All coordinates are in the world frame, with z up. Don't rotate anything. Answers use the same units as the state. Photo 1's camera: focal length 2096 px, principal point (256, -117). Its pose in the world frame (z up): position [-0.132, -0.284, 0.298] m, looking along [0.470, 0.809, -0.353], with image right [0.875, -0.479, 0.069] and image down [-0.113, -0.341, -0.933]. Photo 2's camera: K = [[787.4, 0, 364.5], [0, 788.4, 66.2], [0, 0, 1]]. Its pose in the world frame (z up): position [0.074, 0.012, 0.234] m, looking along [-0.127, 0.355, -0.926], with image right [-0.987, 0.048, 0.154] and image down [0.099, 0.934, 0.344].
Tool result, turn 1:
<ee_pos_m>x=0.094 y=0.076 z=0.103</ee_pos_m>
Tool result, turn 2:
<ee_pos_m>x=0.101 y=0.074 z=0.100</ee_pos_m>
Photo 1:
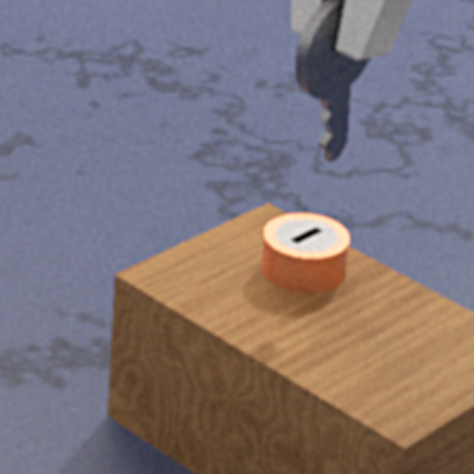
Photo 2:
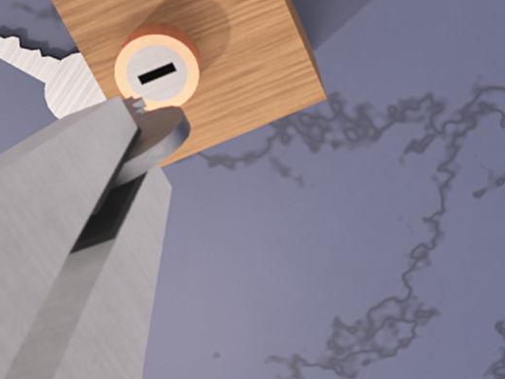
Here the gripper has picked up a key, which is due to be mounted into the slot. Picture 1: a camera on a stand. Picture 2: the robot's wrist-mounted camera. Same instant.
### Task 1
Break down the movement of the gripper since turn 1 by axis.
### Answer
x=0.007 y=-0.002 z=-0.003
